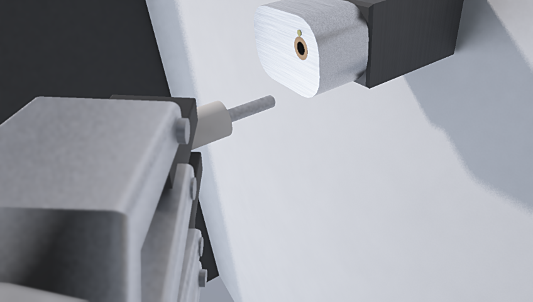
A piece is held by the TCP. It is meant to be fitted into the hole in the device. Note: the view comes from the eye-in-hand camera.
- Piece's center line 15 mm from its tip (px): (231, 115)
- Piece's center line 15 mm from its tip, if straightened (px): (230, 116)
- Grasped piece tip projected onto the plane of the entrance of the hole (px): (308, 87)
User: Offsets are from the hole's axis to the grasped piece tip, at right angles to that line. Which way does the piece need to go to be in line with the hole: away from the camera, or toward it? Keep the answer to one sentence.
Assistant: It needs to go toward the camera.
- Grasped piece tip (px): (273, 100)
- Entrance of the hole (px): (300, 48)
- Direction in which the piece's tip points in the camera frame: [0.83, -0.35, 0.44]
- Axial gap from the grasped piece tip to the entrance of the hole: 14 mm
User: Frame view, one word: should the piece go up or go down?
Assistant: up
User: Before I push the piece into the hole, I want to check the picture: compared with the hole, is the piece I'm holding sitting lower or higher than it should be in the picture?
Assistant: lower
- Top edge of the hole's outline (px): (298, 41)
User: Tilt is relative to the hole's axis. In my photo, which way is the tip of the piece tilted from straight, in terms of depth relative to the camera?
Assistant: Away from the camera
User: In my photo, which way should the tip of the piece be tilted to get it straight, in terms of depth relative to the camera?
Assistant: Toward the camera
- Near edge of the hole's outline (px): (304, 46)
